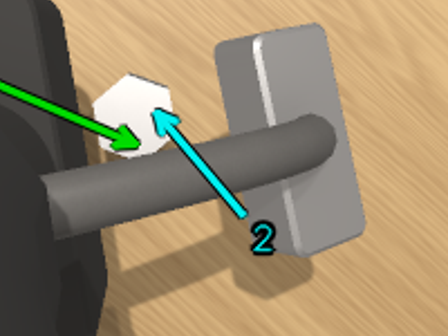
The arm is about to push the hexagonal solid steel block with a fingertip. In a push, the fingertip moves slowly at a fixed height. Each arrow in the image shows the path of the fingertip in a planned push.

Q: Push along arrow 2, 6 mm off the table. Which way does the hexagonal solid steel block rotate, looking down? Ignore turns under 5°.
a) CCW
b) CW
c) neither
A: a
